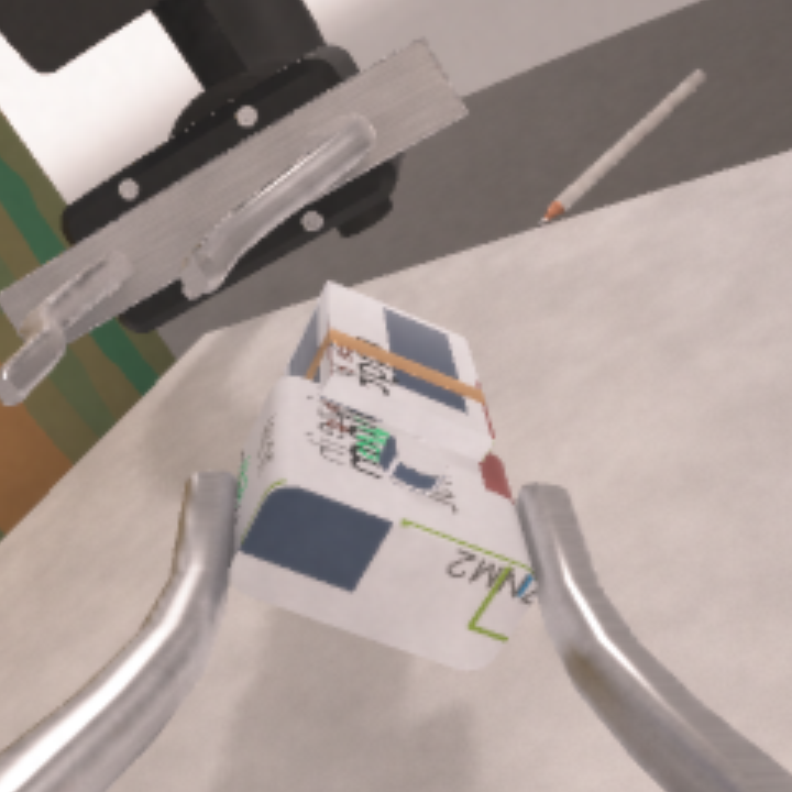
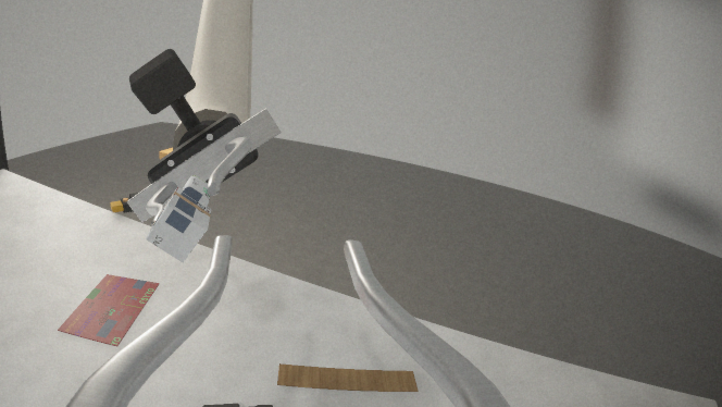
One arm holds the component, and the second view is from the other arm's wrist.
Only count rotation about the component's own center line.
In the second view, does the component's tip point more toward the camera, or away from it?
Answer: Toward

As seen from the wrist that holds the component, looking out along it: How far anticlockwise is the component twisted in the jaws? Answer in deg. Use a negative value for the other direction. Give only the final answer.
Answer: -21.4

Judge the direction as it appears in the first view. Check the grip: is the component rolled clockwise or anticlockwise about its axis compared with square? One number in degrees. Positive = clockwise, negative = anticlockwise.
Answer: 21.4

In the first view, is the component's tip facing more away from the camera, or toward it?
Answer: Away
